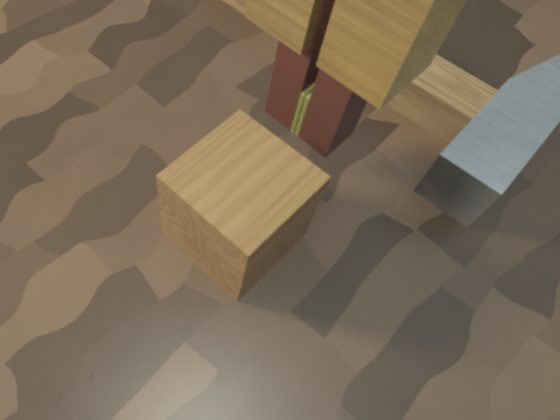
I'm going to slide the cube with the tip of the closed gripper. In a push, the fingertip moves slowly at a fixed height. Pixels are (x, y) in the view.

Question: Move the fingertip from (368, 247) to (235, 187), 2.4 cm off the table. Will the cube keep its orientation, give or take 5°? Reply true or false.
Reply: false
